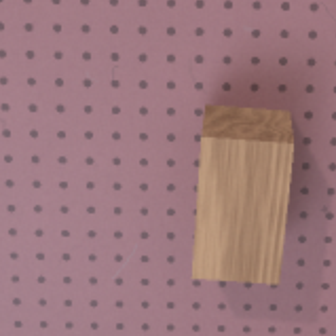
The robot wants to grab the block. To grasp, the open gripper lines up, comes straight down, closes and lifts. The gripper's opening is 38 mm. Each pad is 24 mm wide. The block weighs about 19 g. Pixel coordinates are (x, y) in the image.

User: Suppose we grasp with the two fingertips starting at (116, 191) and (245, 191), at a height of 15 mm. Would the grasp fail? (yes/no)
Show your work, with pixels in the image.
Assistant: Way in: a finger hits the block at (246, 170).
Answer: yes
